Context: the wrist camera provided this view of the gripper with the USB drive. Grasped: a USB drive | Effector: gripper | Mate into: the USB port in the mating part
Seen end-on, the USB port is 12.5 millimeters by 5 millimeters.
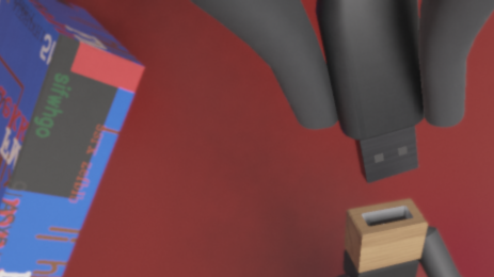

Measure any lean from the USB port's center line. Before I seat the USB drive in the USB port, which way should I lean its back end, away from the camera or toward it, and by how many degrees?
Away from the camera, by 2 degrees.

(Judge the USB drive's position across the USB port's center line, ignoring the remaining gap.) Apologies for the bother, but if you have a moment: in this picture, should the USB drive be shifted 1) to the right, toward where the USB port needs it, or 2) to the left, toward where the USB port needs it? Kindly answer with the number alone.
1

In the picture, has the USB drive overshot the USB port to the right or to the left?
It has overshot to the left.

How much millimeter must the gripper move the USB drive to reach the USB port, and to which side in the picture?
1.0 mm to the right

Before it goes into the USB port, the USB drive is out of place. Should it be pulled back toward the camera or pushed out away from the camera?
Pushed out

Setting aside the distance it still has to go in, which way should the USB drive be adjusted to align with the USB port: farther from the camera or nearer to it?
Farther

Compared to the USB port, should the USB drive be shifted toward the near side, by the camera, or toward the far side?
Toward the far side, 6.3 mm.

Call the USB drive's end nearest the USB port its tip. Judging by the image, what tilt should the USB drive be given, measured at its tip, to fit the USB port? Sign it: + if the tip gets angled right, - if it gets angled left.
-13°

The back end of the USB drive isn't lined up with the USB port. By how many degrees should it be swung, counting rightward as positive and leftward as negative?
+13°

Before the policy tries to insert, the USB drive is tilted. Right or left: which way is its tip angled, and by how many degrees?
Right, 13 degrees

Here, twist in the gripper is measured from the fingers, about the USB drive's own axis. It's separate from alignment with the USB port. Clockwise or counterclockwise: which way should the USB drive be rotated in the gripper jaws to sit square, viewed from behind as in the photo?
Clockwise

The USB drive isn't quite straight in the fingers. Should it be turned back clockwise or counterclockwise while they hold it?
It should be turned back clockwise, 25 degrees.

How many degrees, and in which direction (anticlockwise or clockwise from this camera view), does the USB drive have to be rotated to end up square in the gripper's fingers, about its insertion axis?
25°, clockwise
